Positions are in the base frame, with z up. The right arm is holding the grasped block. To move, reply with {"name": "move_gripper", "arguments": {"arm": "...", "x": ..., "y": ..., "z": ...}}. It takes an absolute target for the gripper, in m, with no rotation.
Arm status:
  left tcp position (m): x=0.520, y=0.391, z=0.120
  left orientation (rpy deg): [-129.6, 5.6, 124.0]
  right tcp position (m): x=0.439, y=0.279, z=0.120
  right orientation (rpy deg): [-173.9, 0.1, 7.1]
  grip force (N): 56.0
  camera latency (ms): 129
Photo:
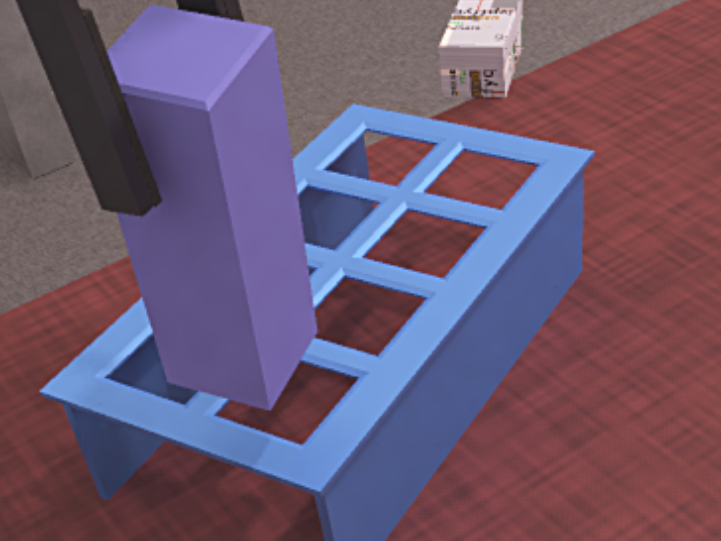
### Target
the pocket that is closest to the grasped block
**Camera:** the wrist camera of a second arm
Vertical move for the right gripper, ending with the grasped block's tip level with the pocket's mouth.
{"name": "move_gripper", "arguments": {"arm": "right", "x": 0.439, "y": 0.279, "z": 0.099}}
